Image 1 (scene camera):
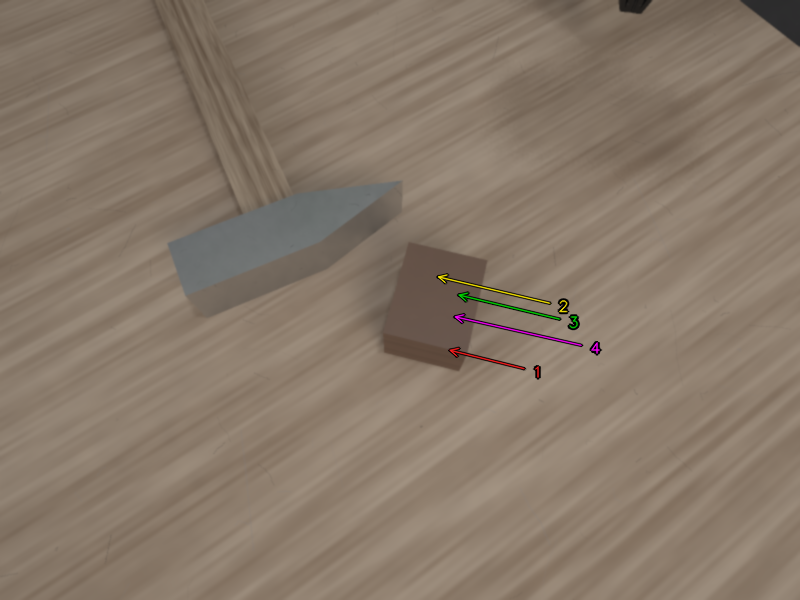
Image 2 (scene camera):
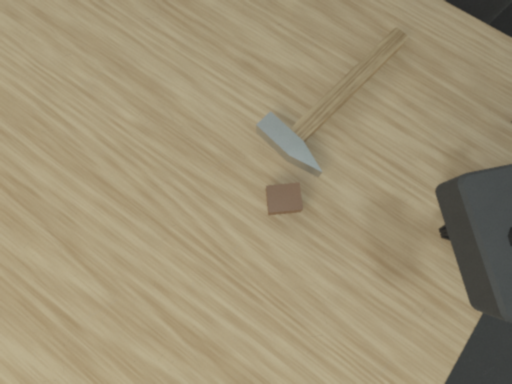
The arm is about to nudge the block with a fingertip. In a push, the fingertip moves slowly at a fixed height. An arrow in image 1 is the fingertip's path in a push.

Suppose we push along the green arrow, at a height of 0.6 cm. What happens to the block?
It slides, and turns counterclockwise by about 25° (seen from above).
